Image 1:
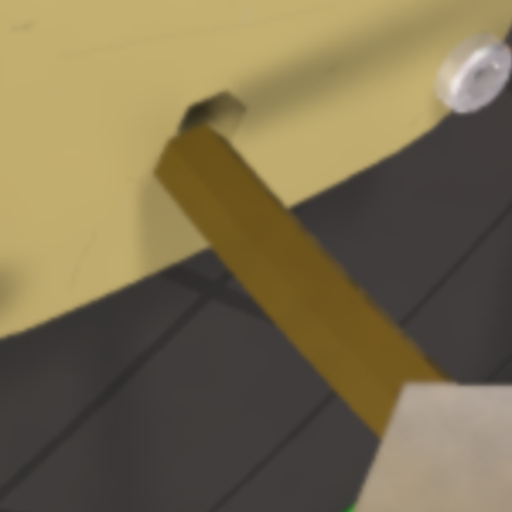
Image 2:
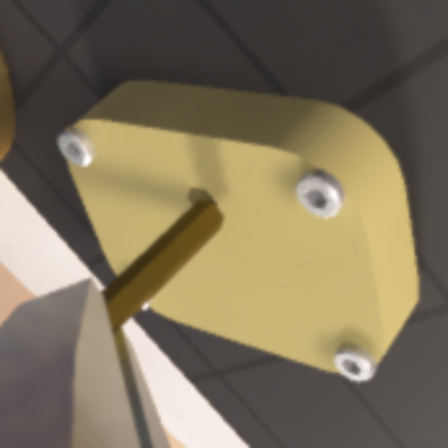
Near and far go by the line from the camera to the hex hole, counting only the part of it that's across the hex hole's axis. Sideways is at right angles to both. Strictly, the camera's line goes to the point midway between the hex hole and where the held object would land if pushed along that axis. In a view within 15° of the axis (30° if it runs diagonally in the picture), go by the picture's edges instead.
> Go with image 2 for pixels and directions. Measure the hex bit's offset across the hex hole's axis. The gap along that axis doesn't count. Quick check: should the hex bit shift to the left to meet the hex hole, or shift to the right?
It should shift to the left.

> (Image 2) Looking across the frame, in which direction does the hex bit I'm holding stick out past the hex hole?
To the right.

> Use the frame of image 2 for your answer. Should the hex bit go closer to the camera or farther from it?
Farther

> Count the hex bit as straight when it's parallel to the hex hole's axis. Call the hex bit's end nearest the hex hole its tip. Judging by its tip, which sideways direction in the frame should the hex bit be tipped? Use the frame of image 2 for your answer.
Left

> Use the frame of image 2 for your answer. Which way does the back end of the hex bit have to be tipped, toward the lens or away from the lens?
Away from the lens

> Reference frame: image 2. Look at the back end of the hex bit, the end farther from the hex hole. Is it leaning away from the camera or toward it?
Toward it
